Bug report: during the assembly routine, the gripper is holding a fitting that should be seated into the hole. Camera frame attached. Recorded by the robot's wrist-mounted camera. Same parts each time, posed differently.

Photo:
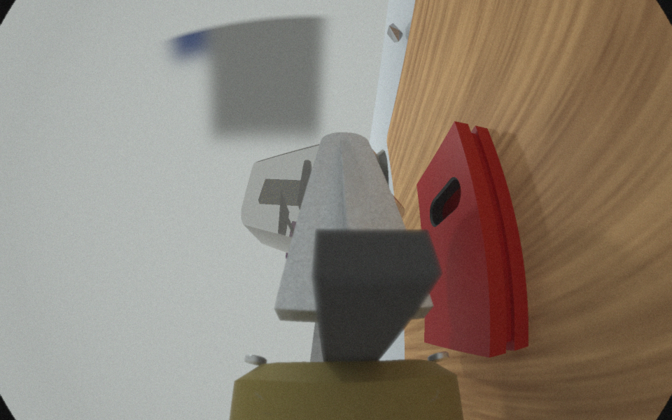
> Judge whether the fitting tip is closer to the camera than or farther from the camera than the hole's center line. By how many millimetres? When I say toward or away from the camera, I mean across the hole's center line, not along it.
2.9 mm closer
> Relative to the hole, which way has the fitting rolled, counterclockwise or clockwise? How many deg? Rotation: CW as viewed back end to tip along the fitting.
0 deg
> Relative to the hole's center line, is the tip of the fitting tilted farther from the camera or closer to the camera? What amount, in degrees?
1 deg closer
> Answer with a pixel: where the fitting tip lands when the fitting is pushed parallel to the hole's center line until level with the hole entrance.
[445, 218]

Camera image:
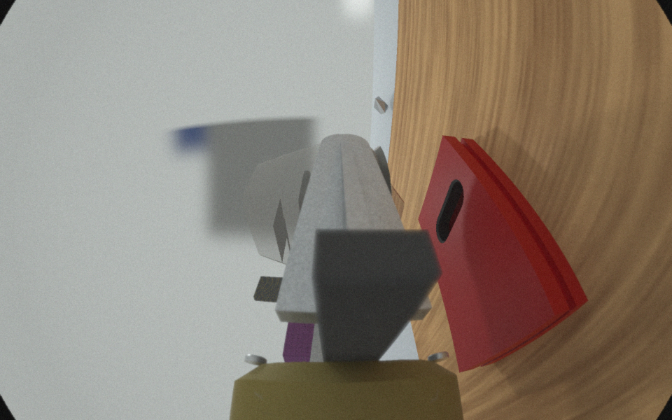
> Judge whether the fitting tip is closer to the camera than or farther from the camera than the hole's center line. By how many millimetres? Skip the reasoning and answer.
0.0 mm
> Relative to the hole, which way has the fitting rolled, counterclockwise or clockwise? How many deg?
0 deg
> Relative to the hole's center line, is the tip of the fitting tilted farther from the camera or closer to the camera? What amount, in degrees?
0 deg
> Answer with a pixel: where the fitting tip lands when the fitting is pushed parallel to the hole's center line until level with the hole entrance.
[448, 213]

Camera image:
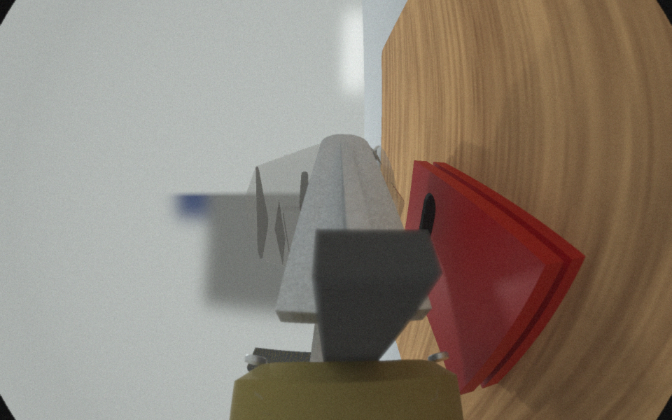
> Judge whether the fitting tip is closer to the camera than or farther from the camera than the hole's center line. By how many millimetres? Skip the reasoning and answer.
0.6 mm closer
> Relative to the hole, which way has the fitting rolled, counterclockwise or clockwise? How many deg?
18 deg clockwise
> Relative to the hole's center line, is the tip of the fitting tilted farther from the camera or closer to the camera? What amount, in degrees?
4 deg farther
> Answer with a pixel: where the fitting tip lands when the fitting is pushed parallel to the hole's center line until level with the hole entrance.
[425, 210]

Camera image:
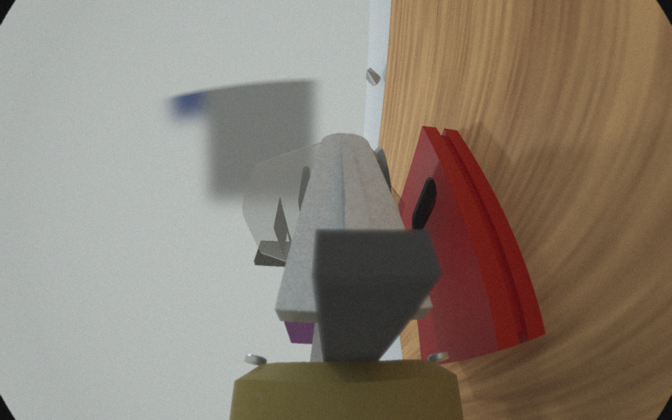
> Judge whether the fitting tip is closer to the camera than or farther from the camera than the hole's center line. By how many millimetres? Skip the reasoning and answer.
0.4 mm closer
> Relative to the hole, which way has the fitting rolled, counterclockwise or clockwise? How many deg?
0 deg
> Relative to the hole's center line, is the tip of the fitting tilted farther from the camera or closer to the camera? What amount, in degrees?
0 deg
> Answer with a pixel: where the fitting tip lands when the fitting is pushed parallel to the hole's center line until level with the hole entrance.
[423, 212]

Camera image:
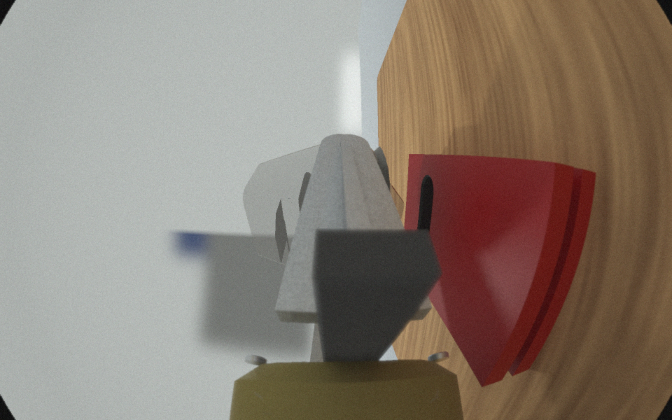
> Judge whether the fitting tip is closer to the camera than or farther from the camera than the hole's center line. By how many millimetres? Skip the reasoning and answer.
2.6 mm farther
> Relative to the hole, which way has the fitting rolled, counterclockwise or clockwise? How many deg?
25 deg clockwise
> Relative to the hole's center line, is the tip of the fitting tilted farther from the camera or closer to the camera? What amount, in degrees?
1 deg closer
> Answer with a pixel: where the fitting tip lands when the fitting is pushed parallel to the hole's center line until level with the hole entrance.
[422, 213]

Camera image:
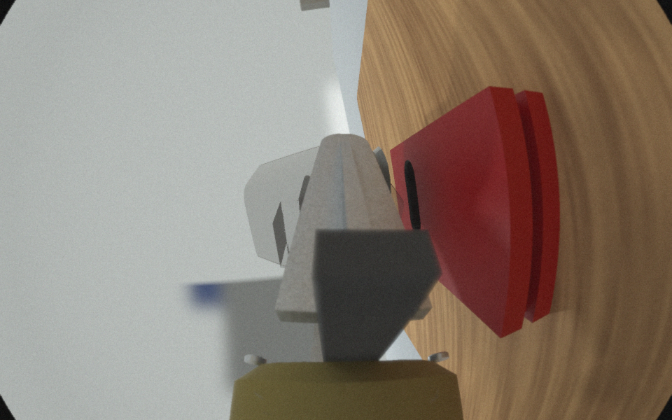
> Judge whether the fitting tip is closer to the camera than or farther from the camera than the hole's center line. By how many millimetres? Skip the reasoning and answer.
2.4 mm closer
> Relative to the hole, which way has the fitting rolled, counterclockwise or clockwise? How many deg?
28 deg clockwise
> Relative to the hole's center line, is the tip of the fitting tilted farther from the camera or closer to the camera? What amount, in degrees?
1 deg farther
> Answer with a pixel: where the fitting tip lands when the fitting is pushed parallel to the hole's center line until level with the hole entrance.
[416, 210]

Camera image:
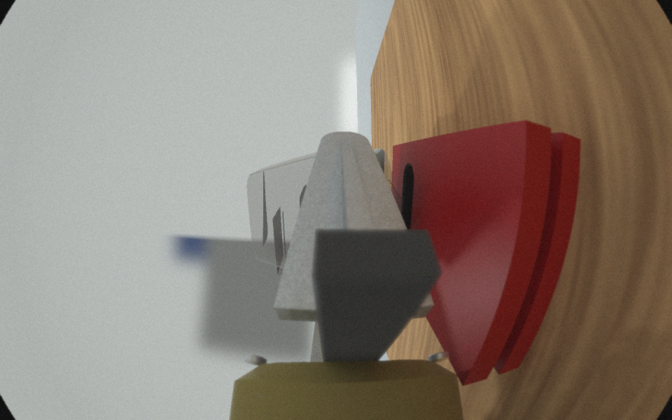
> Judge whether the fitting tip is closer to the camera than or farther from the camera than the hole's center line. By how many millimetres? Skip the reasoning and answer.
5.8 mm farther
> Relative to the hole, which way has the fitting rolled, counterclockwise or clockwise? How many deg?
6 deg clockwise
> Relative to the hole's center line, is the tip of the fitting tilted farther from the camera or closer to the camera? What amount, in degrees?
2 deg farther
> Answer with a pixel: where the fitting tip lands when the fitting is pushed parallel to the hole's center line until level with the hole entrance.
[402, 212]
